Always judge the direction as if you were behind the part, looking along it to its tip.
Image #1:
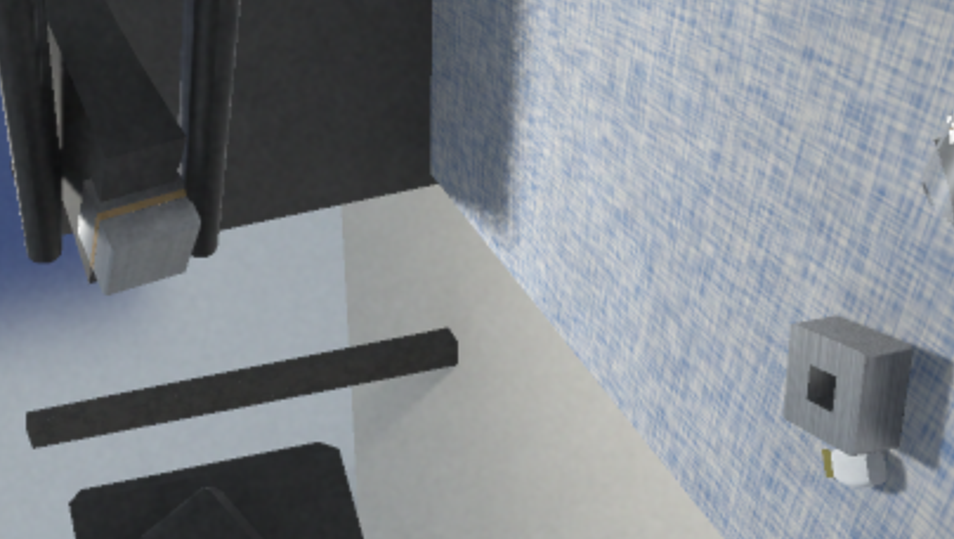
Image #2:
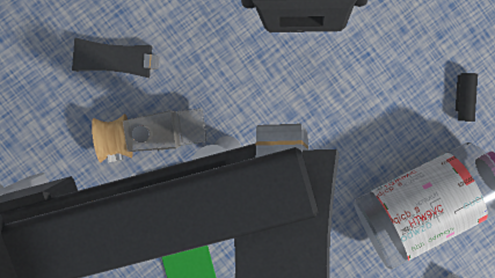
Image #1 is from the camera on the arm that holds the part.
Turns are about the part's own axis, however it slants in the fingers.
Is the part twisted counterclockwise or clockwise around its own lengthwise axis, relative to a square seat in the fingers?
Counterclockwise
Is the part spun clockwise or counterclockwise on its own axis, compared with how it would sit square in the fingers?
Counterclockwise
